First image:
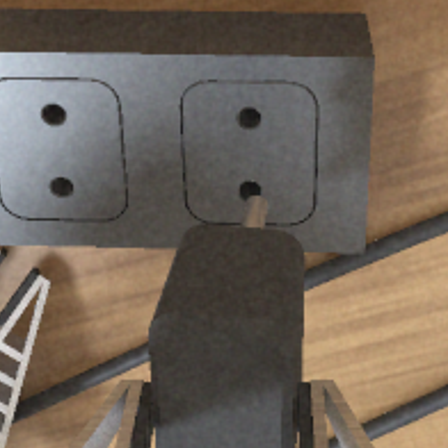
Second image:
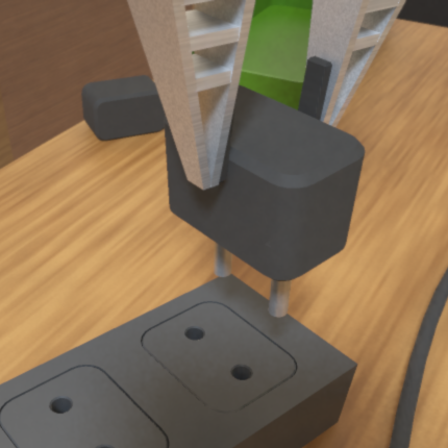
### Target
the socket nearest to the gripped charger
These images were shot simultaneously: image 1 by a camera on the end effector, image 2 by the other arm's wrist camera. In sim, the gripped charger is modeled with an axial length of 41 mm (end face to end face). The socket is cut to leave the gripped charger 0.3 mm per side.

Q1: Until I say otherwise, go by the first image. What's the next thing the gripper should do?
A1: Tilt the gripped charger's rear end 5° to the right, pivoting on its leading end. Move the gripped charger 3.5 mm to the left and 5.3 mm nearer to the camera. Then push it straight in.

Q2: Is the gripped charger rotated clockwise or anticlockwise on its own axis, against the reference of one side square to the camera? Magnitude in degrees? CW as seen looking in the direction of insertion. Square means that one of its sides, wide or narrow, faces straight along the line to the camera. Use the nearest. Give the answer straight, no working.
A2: anticlockwise, 10°
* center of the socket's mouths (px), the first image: [249, 155]
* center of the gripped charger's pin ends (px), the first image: [257, 243]
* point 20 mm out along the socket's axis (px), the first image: [243, 211]
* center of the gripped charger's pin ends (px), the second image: [249, 291]
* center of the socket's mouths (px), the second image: [217, 352]
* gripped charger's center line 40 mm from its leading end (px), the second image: [259, 130]
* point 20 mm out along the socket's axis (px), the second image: [223, 293]
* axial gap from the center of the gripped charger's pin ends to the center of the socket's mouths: 22.6 mm
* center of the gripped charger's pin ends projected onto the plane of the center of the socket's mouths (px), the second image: [239, 358]
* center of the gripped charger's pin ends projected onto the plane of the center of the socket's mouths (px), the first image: [263, 177]
